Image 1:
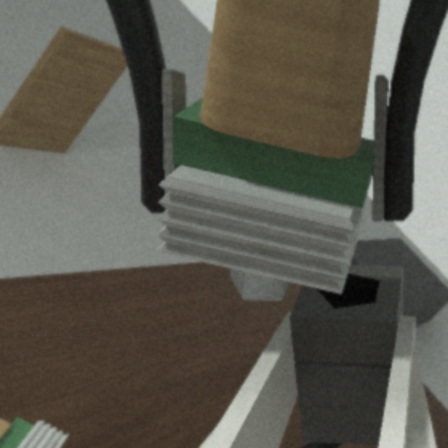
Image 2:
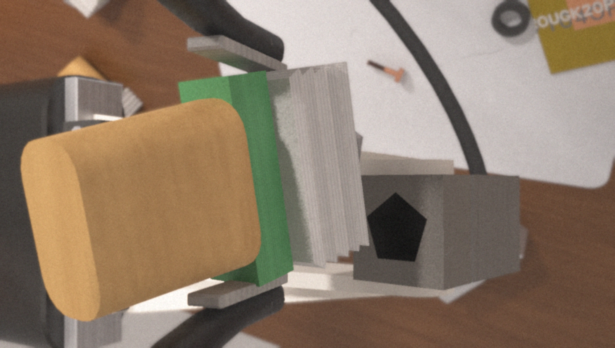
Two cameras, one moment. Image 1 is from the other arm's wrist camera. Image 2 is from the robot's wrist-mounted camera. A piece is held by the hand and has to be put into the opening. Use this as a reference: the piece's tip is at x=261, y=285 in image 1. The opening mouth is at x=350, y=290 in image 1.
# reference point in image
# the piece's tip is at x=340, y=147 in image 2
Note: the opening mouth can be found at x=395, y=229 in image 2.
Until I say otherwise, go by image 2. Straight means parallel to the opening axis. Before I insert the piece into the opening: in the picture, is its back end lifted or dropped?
Dropped
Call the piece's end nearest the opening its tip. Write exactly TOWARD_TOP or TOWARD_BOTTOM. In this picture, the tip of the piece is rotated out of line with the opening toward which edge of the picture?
TOWARD_TOP
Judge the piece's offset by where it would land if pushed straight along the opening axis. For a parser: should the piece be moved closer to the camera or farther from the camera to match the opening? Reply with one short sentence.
It should be moved closer to the camera.
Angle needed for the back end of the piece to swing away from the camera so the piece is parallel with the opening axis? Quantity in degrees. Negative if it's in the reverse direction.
1
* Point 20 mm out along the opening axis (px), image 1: x=346, y=217
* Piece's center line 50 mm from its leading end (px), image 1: x=291, y=67
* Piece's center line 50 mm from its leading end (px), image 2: x=163, y=200
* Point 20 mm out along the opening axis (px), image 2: x=340, y=235
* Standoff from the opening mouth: 7.1 mm
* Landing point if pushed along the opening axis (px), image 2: x=359, y=148
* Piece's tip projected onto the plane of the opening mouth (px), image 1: x=264, y=311
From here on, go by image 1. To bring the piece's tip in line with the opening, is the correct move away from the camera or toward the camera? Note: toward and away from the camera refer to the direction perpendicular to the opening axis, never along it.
Away
